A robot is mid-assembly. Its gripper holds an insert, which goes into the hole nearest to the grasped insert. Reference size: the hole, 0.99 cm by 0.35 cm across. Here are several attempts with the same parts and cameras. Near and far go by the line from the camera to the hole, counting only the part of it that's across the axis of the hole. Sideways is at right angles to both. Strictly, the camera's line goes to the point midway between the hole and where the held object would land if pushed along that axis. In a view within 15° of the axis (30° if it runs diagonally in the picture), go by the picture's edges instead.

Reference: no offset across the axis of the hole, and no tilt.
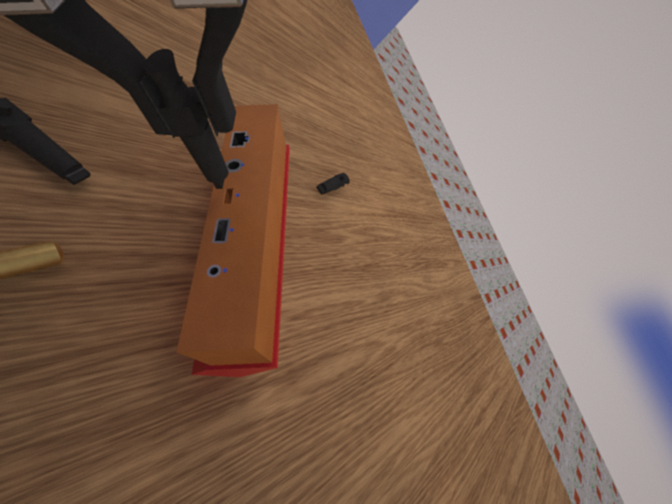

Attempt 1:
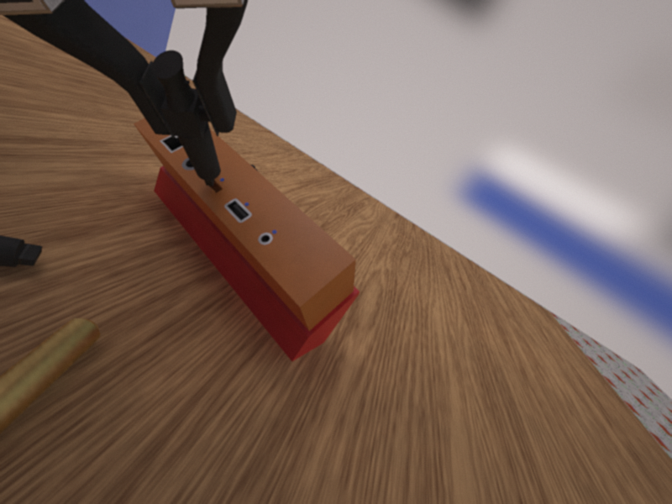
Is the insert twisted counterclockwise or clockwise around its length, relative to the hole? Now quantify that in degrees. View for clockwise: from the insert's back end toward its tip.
Clockwise, 42°
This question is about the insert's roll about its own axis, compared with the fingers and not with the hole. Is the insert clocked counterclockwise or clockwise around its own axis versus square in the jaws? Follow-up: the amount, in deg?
Clockwise, 2°
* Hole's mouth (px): (213, 185)
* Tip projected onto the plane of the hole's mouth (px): (213, 181)
